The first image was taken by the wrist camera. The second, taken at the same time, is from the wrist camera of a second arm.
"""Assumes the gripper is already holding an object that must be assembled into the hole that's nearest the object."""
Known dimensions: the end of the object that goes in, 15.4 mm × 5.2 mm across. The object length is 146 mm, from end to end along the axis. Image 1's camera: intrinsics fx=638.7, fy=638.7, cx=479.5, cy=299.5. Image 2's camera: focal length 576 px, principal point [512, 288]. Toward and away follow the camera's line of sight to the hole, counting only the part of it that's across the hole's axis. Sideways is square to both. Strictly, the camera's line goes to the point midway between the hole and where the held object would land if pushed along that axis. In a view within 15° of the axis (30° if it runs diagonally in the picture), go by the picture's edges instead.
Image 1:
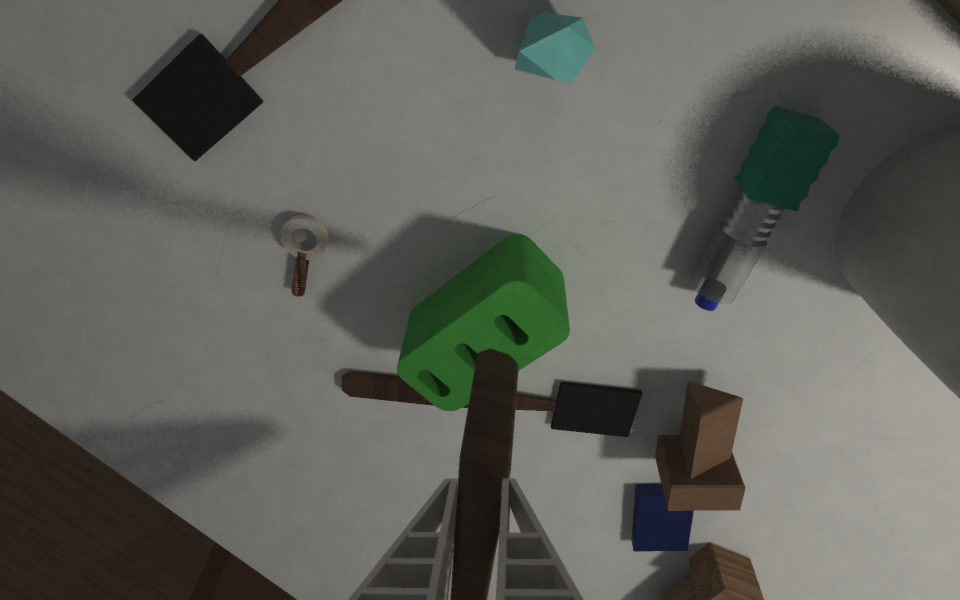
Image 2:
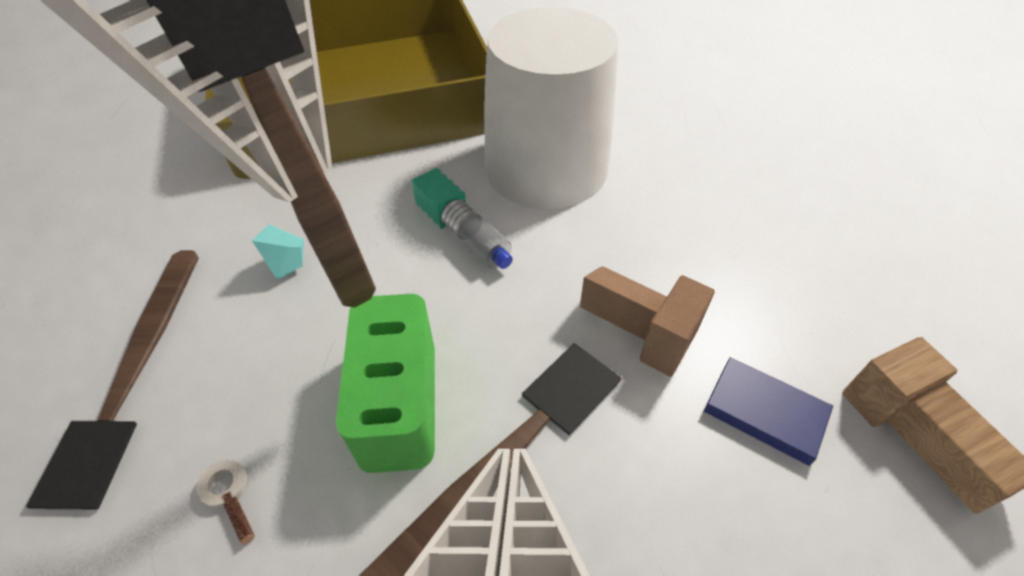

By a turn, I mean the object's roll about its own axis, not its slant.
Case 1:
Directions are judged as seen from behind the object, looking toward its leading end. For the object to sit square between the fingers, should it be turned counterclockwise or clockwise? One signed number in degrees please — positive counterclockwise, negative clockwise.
22
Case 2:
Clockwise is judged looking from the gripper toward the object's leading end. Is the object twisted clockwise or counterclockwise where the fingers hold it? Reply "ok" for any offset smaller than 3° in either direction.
clockwise
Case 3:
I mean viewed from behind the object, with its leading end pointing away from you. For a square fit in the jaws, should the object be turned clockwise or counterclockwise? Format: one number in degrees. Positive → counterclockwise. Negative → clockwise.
22
